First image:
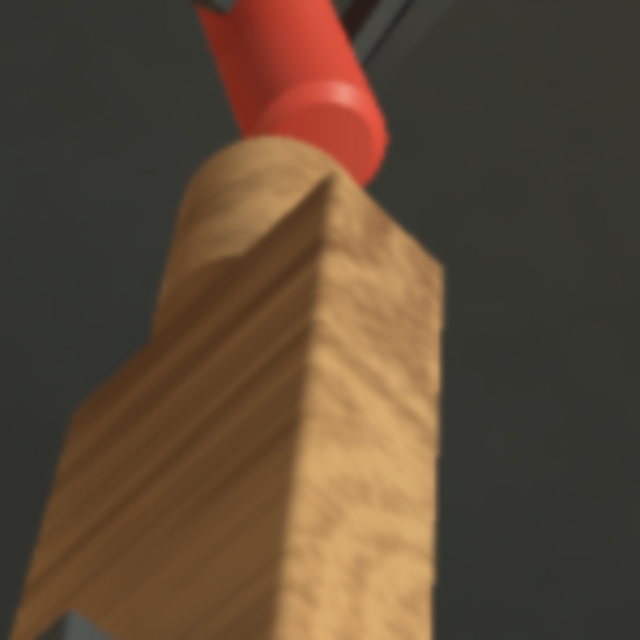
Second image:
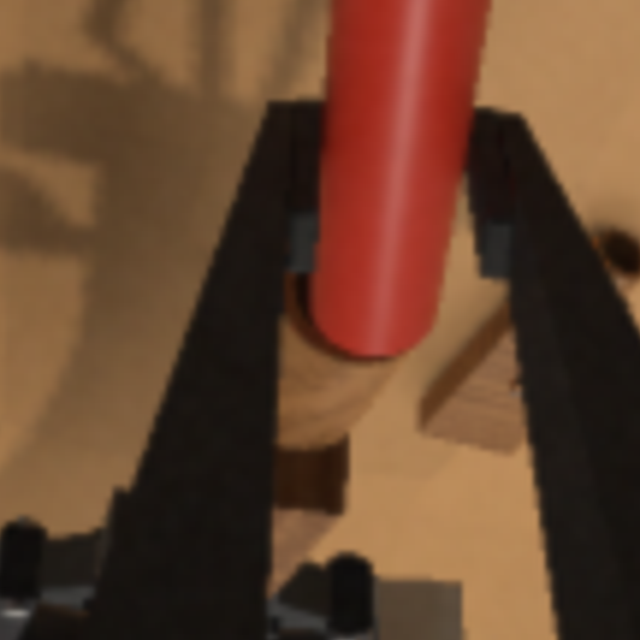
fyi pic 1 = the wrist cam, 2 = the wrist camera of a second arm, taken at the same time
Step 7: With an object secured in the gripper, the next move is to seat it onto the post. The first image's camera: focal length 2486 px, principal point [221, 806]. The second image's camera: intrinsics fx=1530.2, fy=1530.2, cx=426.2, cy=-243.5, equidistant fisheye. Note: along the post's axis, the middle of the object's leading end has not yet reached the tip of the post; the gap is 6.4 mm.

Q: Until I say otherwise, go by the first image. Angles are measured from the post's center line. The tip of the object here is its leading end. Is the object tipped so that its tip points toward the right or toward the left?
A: Its tip points toward the right.
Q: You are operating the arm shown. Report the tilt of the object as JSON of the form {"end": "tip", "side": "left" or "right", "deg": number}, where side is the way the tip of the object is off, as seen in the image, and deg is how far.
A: {"end": "tip", "side": "right", "deg": 11.5}
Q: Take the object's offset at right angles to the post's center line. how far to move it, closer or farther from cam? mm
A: closer, 1.5 mm
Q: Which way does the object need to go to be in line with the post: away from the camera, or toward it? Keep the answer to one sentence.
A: It needs to go toward the camera.
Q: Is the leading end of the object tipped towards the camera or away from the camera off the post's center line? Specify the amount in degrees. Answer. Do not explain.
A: away, 8.5°
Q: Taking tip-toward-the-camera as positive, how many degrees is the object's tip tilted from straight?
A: -8.5 degrees
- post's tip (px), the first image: [321, 151]
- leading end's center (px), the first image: [272, 225]
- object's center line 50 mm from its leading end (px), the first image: [226, 504]
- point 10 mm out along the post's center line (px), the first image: [341, 203]
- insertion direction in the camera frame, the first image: [-0.15, -0.65, 0.74]
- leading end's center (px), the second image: [354, 292]
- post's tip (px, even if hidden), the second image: [373, 310]
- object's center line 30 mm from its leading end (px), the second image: [286, 400]
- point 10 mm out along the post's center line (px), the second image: [367, 362]
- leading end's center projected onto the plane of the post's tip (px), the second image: [358, 257]
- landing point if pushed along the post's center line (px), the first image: [261, 192]
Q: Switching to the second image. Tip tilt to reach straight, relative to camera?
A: 5.5° away from the camera.
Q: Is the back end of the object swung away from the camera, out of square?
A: Yes
